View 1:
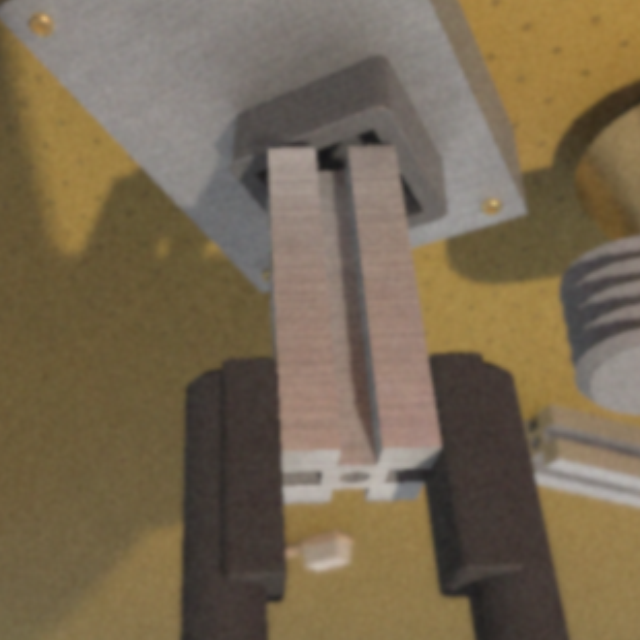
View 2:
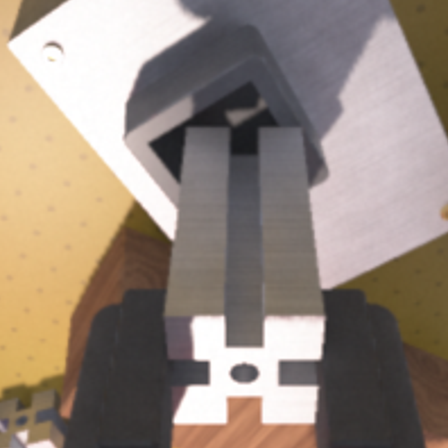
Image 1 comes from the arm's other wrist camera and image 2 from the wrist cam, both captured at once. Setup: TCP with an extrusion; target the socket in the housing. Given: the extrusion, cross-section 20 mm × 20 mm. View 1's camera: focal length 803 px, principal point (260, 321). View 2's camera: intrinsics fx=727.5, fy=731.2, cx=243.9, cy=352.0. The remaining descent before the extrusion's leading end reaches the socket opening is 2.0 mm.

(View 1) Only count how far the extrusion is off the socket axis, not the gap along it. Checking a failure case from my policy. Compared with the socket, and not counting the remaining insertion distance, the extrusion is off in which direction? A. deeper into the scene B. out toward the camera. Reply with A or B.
B

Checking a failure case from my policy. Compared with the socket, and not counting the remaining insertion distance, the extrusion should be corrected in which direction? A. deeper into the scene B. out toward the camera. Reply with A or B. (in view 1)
A

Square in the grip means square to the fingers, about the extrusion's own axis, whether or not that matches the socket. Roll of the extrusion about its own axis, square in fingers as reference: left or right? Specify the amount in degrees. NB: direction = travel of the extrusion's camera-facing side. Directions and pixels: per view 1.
0 degrees
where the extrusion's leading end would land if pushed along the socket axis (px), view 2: (243, 172)
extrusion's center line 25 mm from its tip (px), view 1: (339, 315)
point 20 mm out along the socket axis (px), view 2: (238, 224)
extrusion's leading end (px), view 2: (244, 177)

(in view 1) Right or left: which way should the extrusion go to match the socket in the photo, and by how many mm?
Right, 2 mm

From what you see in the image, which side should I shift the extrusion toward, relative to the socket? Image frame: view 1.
The right
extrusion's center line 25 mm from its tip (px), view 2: (244, 258)
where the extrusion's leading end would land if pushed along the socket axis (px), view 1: (327, 180)
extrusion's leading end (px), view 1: (327, 188)
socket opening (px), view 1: (341, 192)
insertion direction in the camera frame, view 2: [-0.09, -0.72, 0.69]

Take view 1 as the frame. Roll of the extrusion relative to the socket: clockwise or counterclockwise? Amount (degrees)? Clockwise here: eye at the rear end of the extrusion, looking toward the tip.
30 degrees clockwise

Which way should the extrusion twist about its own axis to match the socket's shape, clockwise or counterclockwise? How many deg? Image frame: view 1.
30 degrees counterclockwise
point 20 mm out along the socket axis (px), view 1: (341, 286)

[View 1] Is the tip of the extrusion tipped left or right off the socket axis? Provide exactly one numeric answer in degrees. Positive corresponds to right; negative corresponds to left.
-5

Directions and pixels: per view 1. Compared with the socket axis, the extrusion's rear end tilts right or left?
right
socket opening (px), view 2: (229, 158)

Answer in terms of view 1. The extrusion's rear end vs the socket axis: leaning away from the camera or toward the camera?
away

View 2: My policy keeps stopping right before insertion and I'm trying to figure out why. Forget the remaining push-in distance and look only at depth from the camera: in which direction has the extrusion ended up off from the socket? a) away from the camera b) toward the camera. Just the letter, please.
a

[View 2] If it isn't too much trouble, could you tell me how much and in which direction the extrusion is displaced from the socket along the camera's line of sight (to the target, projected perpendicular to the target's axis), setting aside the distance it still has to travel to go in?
3 mm away from the camera
